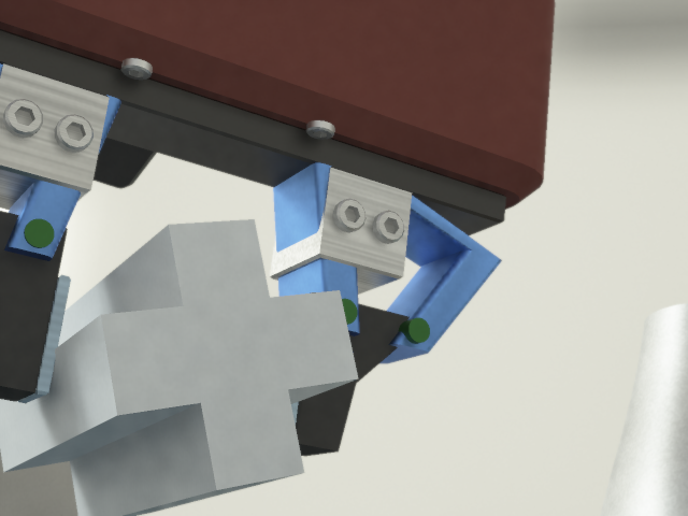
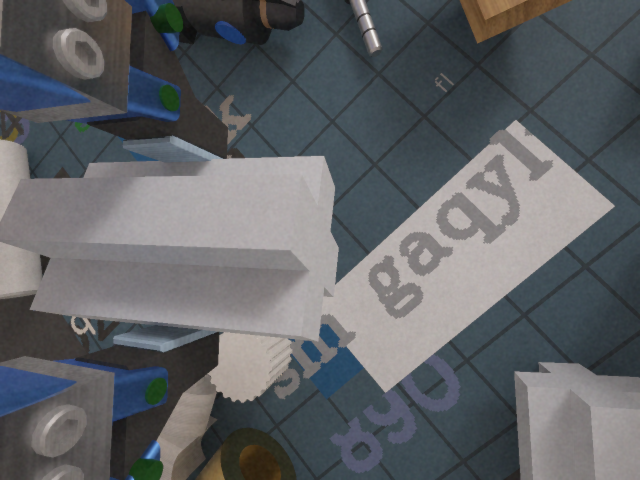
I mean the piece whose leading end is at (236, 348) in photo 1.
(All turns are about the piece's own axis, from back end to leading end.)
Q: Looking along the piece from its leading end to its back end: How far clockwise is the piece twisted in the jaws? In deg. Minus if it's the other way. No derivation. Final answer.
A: -19

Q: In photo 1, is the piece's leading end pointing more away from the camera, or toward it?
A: Toward
